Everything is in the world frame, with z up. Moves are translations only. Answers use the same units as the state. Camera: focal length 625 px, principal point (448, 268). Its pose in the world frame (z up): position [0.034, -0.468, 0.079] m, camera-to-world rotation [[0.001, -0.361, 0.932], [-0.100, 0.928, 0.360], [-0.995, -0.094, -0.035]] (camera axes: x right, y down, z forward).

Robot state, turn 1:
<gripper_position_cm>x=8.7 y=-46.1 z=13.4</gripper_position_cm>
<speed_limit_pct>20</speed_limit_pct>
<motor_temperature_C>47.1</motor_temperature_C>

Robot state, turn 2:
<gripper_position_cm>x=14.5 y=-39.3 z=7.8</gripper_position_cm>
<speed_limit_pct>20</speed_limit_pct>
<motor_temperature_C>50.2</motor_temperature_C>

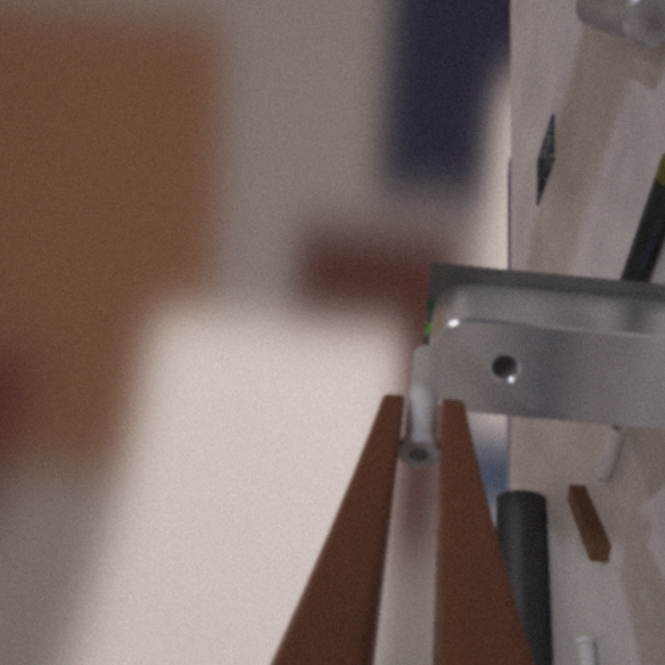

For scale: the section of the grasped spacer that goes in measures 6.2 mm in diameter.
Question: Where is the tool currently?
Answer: x=14.5 y=-39.3 z=7.8
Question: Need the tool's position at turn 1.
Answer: x=8.7 y=-46.1 z=13.4
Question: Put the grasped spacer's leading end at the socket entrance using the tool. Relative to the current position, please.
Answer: x=0.8 y=0.6 z=-1.9
